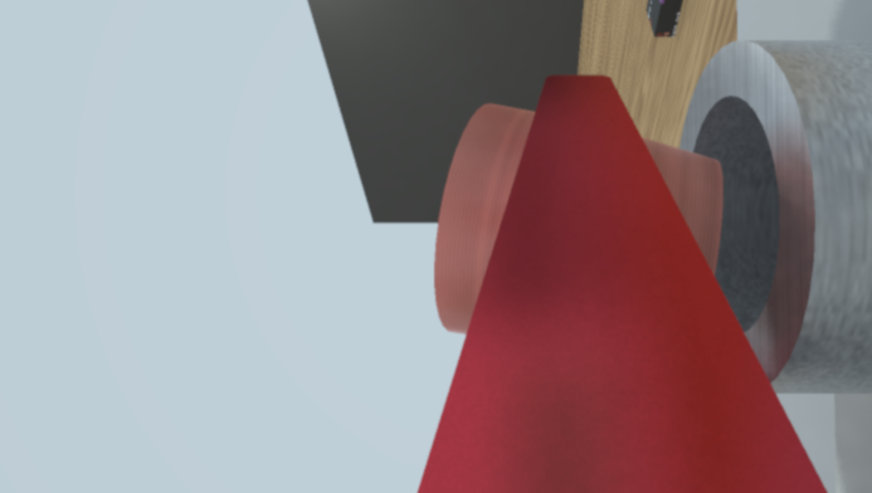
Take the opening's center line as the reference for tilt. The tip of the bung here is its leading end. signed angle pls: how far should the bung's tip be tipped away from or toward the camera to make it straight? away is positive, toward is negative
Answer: +11°
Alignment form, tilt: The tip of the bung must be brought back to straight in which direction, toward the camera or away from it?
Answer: The tip must be brought back 11° away from the camera.
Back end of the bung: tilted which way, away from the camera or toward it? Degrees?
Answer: Away from the camera, 11°
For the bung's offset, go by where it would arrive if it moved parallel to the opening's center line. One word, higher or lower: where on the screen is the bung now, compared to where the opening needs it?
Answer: lower
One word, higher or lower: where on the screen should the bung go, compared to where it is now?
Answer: higher
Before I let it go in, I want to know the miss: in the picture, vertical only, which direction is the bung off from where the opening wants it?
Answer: Down
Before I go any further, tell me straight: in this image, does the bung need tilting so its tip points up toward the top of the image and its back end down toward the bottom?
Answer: Yes
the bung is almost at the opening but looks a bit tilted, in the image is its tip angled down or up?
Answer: its tip is angled down.
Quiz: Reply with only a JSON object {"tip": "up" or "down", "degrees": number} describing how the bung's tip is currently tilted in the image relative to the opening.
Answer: {"tip": "down", "degrees": 9}
